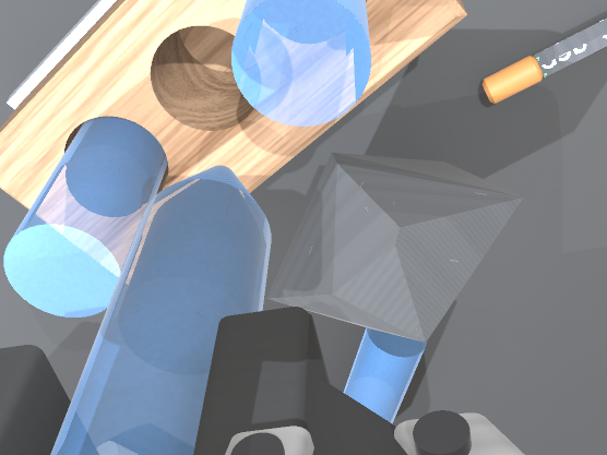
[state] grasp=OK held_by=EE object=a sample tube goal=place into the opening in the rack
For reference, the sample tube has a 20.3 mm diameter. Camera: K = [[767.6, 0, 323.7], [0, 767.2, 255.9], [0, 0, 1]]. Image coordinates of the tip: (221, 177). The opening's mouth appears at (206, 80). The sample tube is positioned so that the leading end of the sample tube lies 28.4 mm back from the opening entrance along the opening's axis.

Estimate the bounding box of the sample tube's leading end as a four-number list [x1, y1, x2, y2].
[206, 165, 235, 190]
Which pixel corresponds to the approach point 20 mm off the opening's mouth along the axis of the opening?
(190, 123)
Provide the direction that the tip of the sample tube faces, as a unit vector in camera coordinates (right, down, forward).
[0.01, -0.58, 0.82]
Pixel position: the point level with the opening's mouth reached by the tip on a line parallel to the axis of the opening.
(238, 110)
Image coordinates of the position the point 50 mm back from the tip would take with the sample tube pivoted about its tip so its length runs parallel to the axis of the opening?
(170, 378)
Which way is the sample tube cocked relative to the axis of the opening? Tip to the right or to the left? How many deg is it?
0.0 degrees
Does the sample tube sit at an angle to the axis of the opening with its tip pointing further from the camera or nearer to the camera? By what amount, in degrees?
0.0 degrees
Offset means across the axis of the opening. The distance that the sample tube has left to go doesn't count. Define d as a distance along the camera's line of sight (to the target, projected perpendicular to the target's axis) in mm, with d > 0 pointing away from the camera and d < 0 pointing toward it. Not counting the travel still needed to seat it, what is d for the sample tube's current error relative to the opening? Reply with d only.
4
